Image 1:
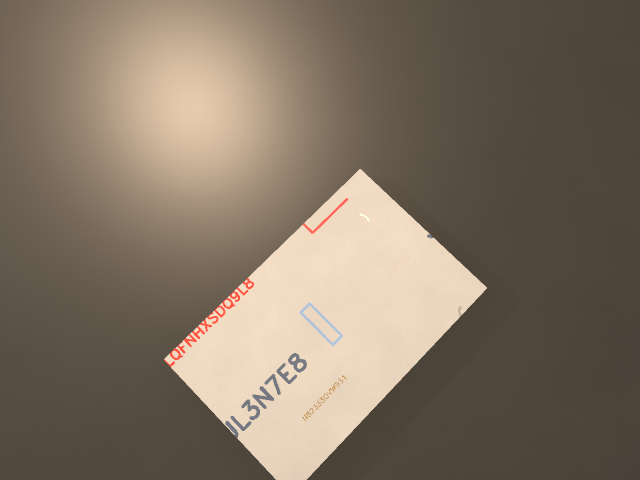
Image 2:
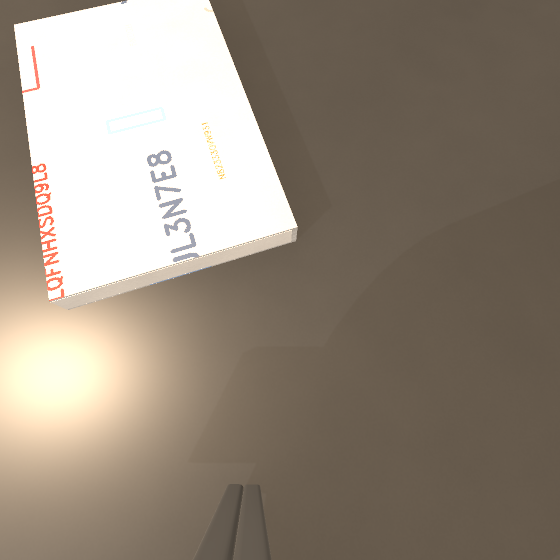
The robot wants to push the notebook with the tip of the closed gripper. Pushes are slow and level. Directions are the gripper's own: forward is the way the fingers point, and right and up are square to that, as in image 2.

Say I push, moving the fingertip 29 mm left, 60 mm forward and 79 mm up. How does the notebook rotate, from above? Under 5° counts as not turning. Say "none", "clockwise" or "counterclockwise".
none
